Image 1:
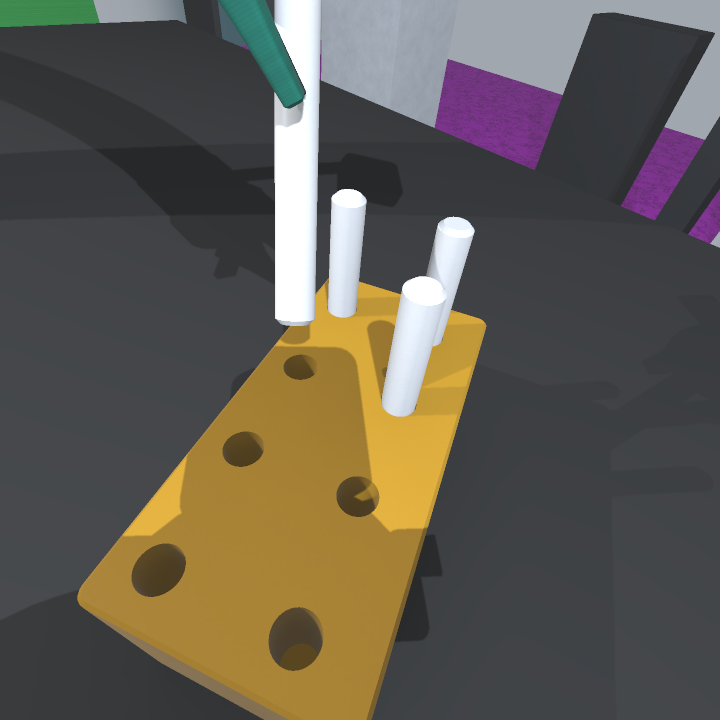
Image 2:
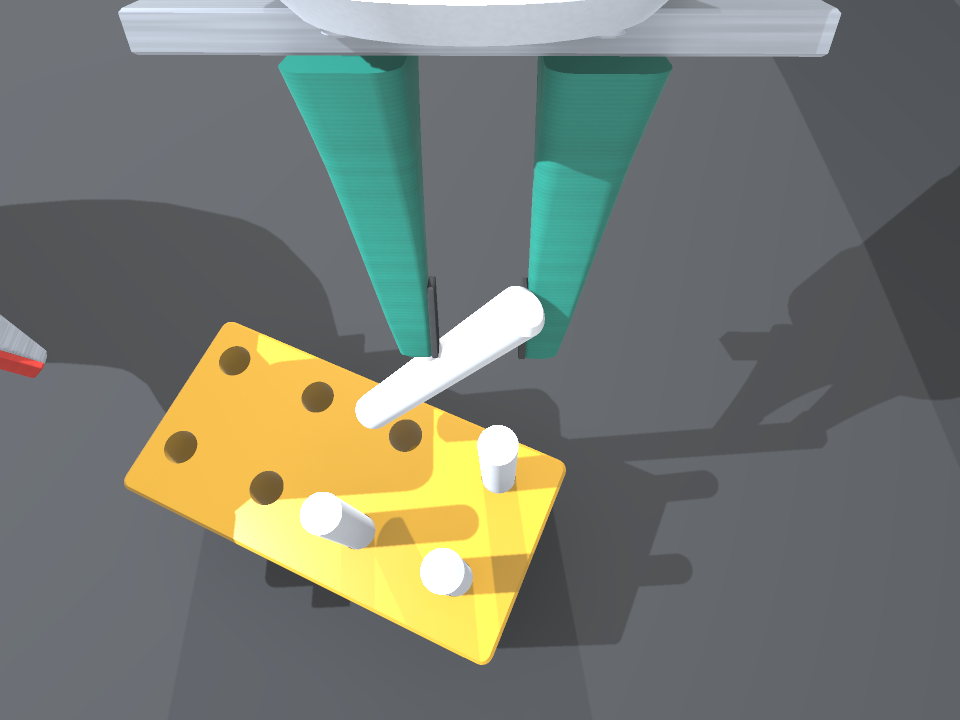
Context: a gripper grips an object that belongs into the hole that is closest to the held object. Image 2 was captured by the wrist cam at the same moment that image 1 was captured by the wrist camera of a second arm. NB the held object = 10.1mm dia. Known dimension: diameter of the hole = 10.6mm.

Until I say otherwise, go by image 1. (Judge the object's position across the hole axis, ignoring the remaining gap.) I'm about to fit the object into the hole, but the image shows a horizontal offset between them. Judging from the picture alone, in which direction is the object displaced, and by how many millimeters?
Left, 1.2 mm.
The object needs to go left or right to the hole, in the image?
Right
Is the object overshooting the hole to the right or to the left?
left
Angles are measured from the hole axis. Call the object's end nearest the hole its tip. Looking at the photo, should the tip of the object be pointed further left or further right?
It should be pointed further right.
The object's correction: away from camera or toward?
Away from the camera.
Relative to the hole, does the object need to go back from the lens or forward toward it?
Back from the lens, 6.3 mm.
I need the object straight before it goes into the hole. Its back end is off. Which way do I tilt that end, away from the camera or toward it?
Toward the camera.
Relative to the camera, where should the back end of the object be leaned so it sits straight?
Toward the camera
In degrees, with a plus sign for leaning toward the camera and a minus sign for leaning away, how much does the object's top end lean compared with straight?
-32.4°
